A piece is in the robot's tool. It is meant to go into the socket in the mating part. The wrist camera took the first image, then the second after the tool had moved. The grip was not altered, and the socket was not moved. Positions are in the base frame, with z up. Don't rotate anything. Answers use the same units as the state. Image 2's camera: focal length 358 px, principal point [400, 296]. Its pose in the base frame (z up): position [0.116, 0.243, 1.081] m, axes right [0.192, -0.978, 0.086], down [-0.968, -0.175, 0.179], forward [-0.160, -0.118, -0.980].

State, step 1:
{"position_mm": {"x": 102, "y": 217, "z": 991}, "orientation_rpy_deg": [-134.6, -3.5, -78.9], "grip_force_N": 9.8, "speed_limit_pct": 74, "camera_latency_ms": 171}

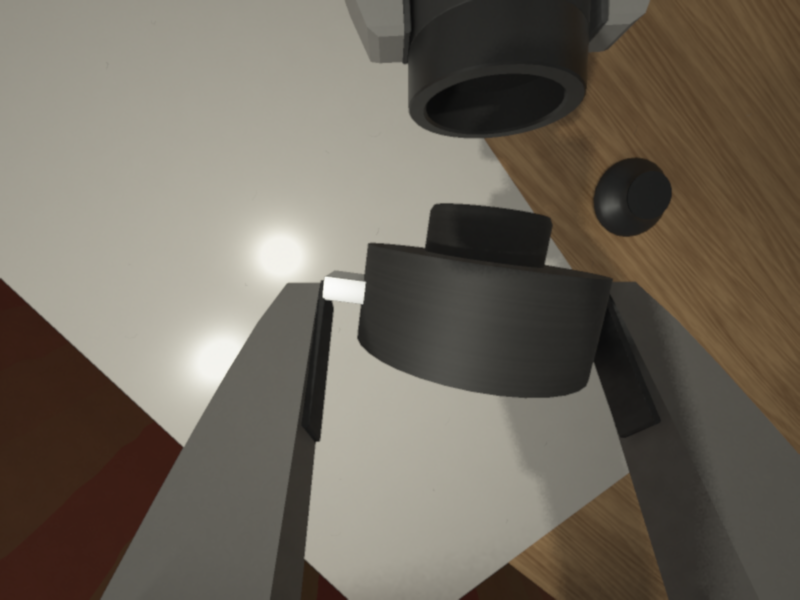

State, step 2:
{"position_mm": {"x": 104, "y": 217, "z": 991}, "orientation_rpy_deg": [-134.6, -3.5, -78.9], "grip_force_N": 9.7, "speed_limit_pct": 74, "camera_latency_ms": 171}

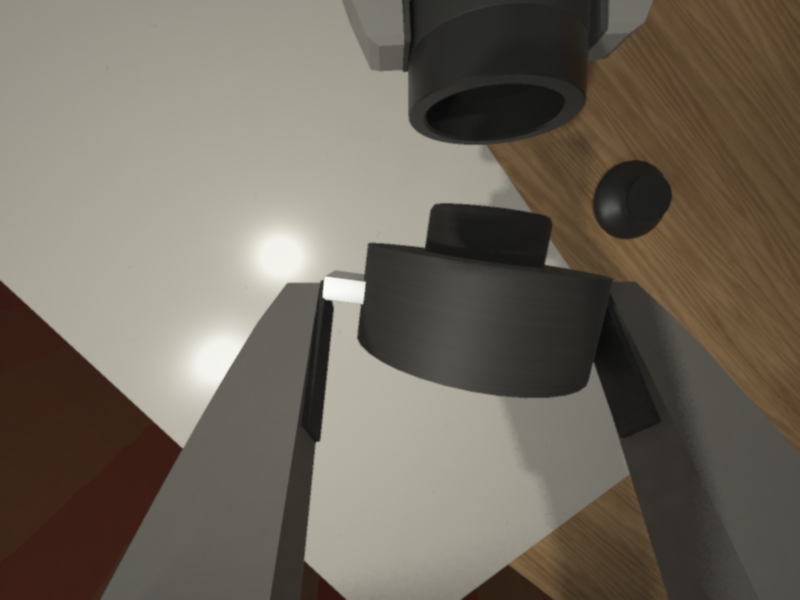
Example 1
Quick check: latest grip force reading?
9.7 N
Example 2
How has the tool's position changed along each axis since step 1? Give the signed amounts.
{"x": 2, "y": 0, "z": 0}
